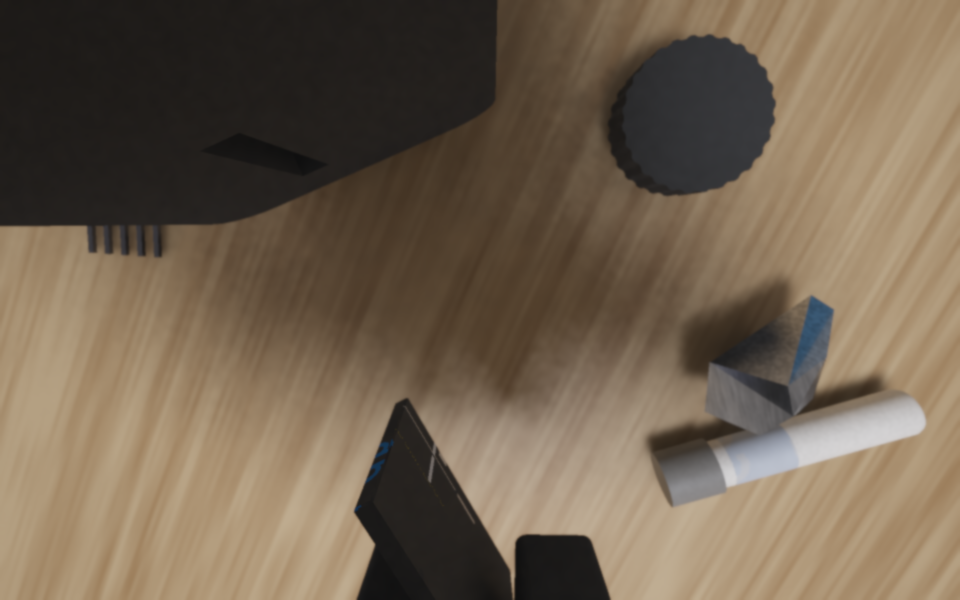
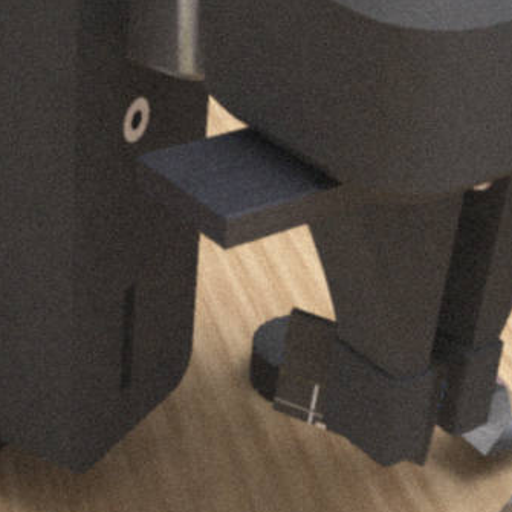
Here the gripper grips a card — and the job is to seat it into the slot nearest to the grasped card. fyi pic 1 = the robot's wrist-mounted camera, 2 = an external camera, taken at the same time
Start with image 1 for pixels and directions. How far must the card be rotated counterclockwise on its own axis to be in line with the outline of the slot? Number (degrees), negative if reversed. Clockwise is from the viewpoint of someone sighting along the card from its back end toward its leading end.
1

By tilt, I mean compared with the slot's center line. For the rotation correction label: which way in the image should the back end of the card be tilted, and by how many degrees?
Left, 6°

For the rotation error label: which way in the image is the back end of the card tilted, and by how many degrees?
Right, 6°

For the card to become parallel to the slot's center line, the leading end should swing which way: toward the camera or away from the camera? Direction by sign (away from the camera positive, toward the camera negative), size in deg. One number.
1

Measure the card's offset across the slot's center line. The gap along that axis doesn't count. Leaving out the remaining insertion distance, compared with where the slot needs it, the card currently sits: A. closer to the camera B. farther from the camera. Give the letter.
A

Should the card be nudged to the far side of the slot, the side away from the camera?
Yes
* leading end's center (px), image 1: (385, 441)
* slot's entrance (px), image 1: (278, 159)
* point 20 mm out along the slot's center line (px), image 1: (345, 306)
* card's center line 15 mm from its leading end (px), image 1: (447, 541)
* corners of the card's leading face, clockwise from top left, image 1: (394, 403), (407, 396), (372, 500), (352, 510)
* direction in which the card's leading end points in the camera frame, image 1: [-0.47, -0.87, -0.18]
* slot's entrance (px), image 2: (127, 338)
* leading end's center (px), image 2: (282, 358)
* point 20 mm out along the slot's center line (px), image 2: (209, 370)
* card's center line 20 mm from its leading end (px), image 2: (377, 393)
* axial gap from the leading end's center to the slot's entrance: 35.9 mm
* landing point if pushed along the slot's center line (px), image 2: (130, 302)
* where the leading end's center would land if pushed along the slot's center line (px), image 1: (247, 146)
